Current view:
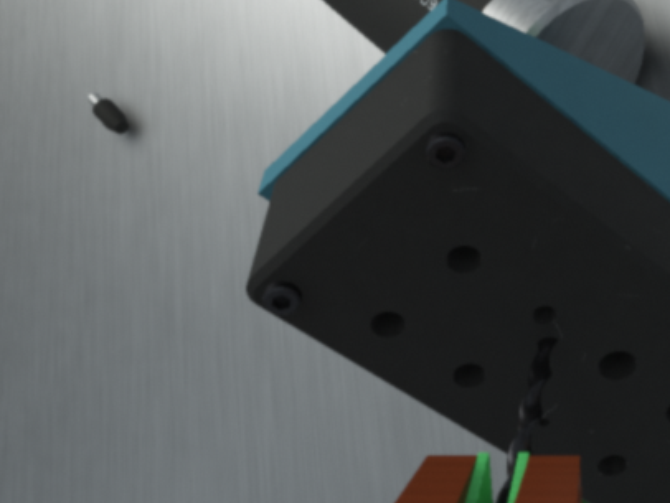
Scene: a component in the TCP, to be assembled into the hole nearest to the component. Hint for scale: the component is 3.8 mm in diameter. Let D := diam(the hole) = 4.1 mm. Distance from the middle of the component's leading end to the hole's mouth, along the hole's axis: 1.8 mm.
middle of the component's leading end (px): (547, 341)
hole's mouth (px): (544, 314)
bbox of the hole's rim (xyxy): [532, 305, 556, 324]
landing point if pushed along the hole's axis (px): (547, 334)
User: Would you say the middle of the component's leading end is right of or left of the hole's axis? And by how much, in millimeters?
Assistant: 0 mm
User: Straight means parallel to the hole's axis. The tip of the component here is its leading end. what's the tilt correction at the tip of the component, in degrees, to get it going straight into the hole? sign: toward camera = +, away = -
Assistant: +9°
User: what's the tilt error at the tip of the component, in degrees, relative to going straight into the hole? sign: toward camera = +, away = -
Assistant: -9°
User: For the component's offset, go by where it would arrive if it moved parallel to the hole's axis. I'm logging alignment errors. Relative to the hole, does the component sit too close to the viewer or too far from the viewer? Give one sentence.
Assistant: It sits too far from the viewer.
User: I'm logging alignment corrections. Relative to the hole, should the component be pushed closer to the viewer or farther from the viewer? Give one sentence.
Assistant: It should be pushed closer to the viewer.
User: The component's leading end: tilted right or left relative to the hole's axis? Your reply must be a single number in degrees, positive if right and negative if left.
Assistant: +12
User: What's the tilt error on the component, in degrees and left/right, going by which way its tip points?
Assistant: 12° right
